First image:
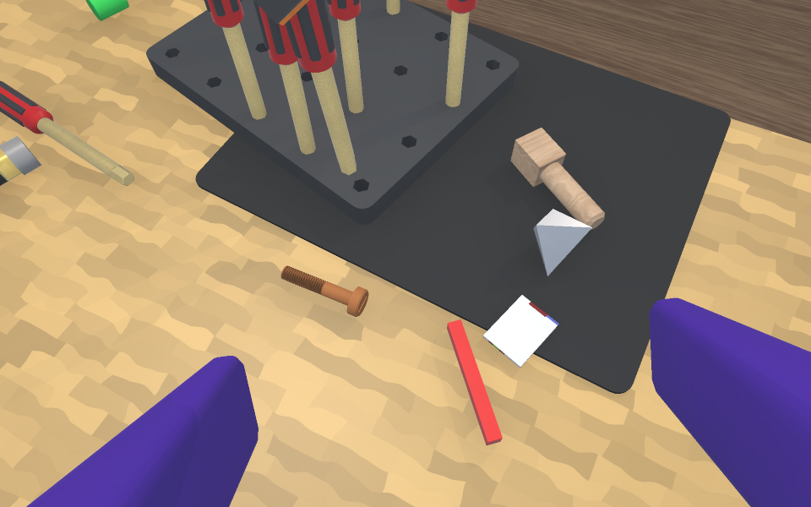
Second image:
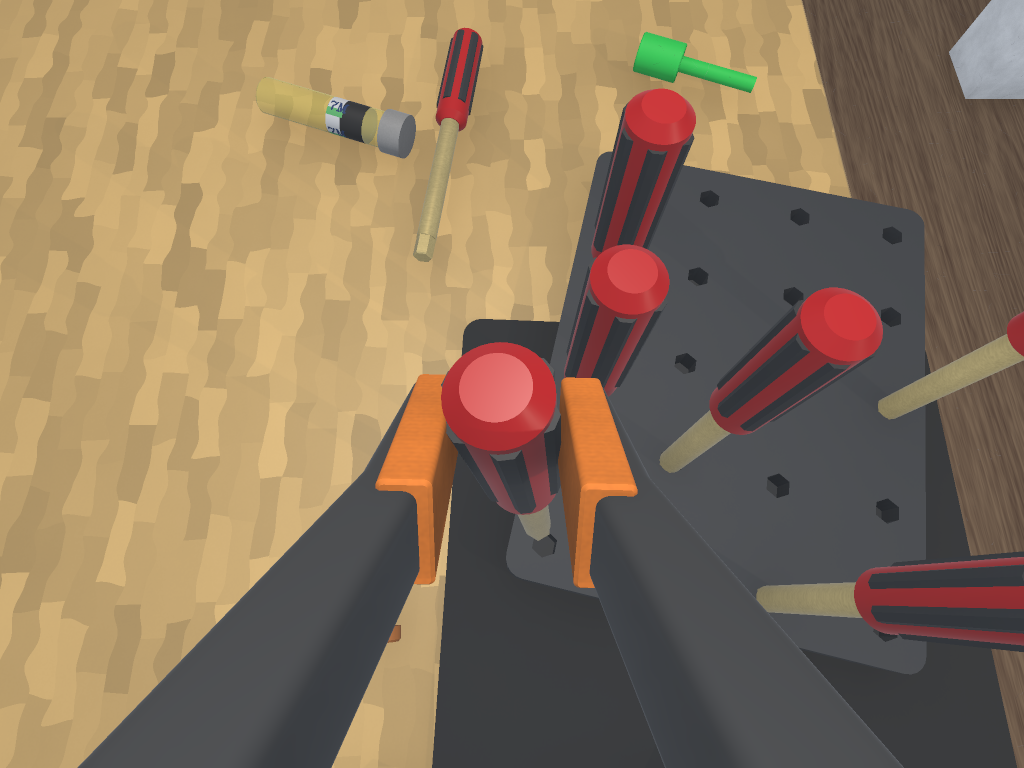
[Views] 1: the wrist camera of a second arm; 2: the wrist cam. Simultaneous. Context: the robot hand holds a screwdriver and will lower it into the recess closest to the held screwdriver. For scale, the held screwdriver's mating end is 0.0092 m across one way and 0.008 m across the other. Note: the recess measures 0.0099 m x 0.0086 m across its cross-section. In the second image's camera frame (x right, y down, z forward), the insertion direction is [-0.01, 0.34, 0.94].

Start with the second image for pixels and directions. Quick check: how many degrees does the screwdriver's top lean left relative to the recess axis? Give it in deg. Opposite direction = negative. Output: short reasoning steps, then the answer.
Tip at [538, 527]
50 mm back along its center line: [530, 502]
If it were straight, that would be at [548, 507]
The difference has a component of 17.4 px left
At about 3.68 px/mm, that's 17.4 / 3.68 = 4.7 mm
Its top leans asin(4.7 / 50) = 5° that way, so its tip points right
Final answer: +5
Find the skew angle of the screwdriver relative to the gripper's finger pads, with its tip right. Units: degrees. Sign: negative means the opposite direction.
+5
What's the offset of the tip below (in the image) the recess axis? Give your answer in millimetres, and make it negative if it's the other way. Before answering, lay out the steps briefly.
Tip at [538, 527], recess at [544, 544]
Gap along the axis ≈ 16.3 mm
Pushed straight in, it lands at [535, 532]
Its miss has a component of 11.7 px up in the image
Scale that way ≈ 2.74 px/mm
Offset = 11.7 / 2.74 = 4.3 mm
Final answer: -4.3
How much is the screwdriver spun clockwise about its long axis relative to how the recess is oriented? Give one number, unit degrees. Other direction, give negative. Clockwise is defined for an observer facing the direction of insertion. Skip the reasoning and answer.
-12
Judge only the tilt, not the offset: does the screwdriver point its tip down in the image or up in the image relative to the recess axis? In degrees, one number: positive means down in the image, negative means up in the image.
+1
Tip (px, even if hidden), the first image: [349, 168]
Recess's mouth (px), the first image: [361, 185]
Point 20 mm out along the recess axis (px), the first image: [358, 162]
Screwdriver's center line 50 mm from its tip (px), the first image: [331, 107]
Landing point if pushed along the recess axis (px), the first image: [351, 186]
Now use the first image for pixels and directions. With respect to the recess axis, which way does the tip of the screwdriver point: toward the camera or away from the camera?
Away
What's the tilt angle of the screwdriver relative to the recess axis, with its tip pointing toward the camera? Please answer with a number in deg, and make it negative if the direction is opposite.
-4
